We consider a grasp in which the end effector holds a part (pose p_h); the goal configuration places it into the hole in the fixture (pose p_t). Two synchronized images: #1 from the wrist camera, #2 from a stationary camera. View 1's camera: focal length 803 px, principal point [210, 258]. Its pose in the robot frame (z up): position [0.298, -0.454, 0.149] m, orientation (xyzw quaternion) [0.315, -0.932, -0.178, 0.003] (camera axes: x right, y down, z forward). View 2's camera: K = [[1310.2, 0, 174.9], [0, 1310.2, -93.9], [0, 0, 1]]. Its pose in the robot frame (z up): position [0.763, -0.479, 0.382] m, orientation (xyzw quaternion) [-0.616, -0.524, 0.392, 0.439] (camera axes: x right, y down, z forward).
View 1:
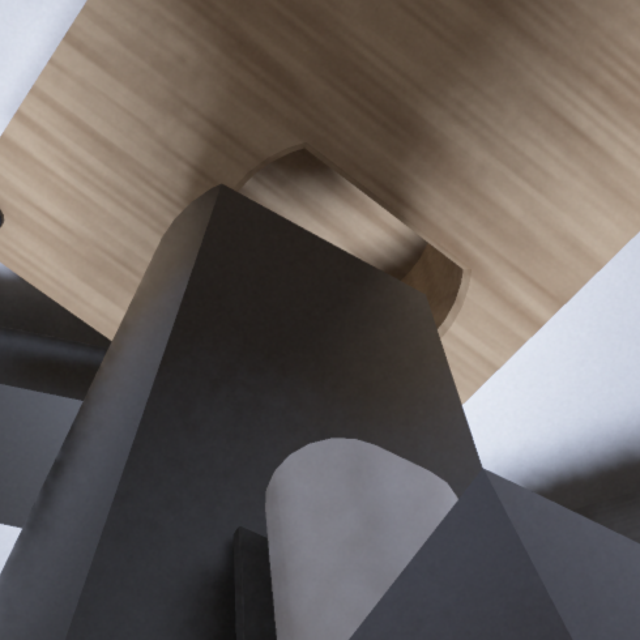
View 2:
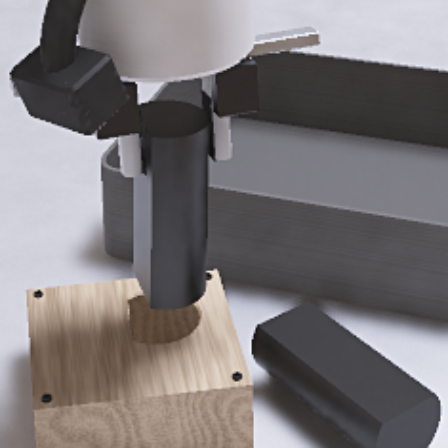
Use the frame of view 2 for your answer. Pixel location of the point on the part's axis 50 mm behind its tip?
[165, 182]
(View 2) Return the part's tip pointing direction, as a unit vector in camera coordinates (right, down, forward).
[-0.01, 0.96, 0.28]
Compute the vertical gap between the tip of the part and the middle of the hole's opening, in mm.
20.0 mm
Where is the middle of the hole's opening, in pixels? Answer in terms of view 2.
[156, 315]
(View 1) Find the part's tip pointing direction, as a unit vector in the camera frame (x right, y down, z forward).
[0.11, -0.37, 0.92]
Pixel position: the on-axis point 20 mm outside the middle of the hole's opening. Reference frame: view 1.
[343, 320]
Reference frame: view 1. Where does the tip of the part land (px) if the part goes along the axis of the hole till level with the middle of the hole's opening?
[286, 253]
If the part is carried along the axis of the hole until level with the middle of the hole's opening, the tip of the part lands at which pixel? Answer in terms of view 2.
[165, 325]
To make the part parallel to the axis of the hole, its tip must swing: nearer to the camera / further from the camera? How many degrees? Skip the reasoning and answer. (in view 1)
Further, 2°
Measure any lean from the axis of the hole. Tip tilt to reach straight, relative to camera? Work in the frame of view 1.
2° away from the camera.
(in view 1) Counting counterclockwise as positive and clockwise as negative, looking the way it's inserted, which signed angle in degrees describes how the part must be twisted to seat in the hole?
-8°
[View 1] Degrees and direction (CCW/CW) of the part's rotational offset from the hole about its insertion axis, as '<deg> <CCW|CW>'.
8 CCW
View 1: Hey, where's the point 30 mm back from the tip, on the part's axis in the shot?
[275, 435]
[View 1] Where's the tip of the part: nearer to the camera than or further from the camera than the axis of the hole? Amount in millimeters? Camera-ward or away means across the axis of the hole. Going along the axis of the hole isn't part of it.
Nearer, 2.6 mm
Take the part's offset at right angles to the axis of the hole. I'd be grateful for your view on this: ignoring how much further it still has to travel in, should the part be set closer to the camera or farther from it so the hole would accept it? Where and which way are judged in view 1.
farther
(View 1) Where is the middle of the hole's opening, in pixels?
[336, 267]
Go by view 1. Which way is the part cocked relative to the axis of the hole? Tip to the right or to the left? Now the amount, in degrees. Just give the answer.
Right, 1°
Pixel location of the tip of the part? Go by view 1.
[284, 303]
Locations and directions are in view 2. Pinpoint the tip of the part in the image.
[164, 286]
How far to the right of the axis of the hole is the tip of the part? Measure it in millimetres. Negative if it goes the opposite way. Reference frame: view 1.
-7.6
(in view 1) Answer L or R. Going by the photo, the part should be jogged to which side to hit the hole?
R
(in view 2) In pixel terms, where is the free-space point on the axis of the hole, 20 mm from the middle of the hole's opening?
[155, 276]
